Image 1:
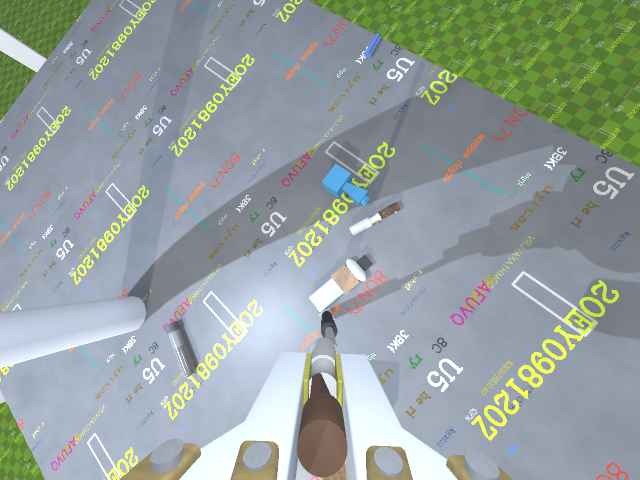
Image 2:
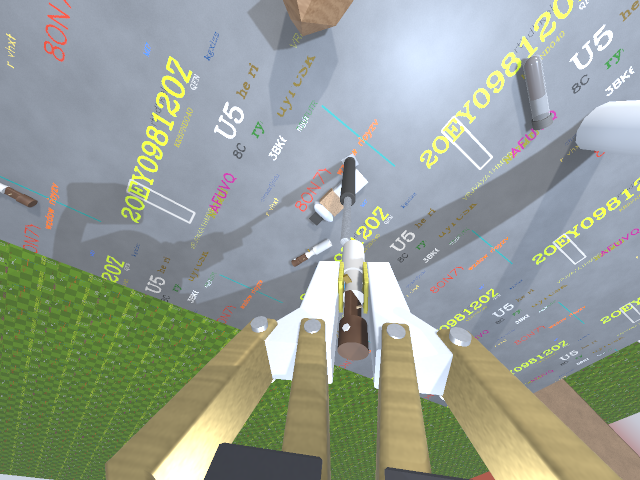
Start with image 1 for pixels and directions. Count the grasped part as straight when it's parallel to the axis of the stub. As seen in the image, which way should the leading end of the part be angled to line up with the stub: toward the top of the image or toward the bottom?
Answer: bottom
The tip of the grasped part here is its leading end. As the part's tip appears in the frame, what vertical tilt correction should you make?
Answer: Tip tilted down
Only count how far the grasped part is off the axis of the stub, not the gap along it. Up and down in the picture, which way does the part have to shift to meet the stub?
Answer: Down
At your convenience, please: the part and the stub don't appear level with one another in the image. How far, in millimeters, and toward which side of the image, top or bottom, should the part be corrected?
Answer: Toward the bottom, 1.0 mm
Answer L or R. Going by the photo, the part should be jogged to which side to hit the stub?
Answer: R
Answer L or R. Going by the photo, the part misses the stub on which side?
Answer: L
